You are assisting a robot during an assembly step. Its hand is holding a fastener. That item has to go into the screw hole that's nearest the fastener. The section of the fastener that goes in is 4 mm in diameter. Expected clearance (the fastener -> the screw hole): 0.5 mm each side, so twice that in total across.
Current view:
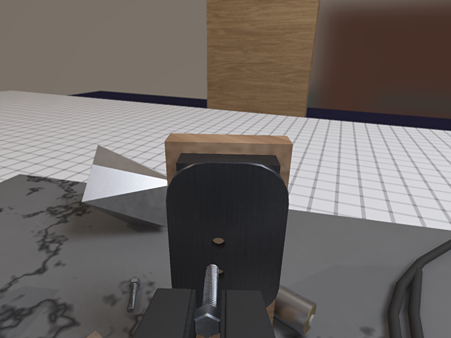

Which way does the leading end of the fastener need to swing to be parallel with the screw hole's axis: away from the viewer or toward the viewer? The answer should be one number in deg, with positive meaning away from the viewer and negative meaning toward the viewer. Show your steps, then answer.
If it were straight, the fastener would be seen about 42° from end-on
It's seen about 34° from end-on
Its tail end leans 42 - 34 = 8° toward the viewer, so its leading end points away from the viewer
So: -8

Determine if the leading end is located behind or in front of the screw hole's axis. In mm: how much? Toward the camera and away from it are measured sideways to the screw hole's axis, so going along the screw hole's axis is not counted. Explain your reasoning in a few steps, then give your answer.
Leading end at (212, 269), screw hole at (218, 243)
Gap along the axis ≈ 13.2 mm
Pushed straight in, it lands at (214, 243)
Its miss has a component of 0.1 px toward the viewer
Scale that way ≈ 2.32 px/mm
Offset = 0.1 / 2.32 = 0.0 mm
So: 0.0 mm
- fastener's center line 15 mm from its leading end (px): (209, 303)
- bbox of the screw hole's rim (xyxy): [211, 237, 225, 249]
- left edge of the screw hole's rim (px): (211, 243)
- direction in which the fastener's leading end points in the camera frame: [0.01, -0.24, 0.97]
